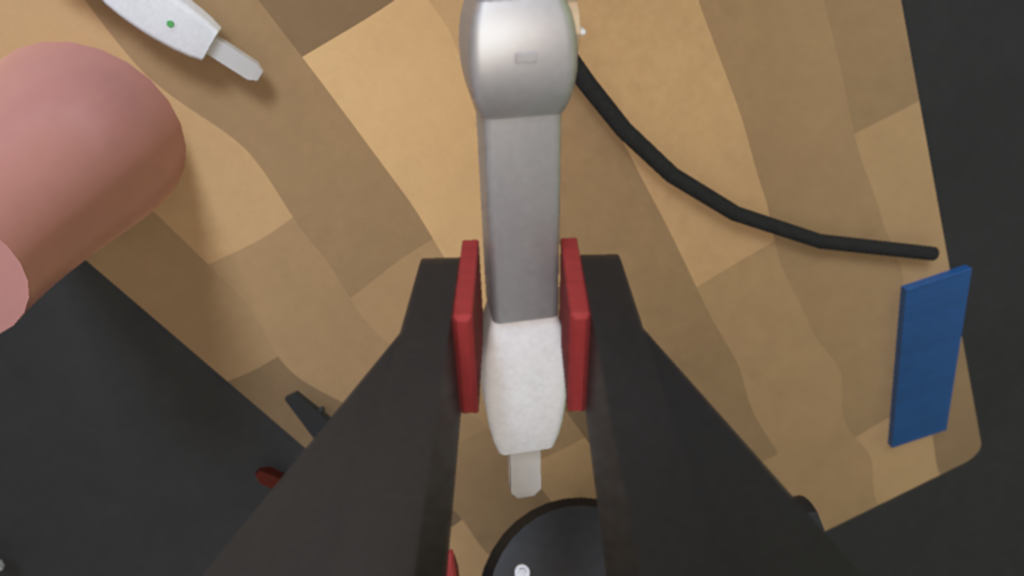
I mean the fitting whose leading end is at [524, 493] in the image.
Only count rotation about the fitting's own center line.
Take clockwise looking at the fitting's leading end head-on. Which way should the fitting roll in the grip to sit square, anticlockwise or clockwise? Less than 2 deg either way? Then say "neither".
anticlockwise
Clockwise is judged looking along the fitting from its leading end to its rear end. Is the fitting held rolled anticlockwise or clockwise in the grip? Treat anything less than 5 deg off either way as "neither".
clockwise
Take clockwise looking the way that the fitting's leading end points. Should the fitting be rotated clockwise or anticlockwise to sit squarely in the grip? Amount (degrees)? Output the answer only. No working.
10 deg clockwise
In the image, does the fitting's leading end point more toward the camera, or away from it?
away
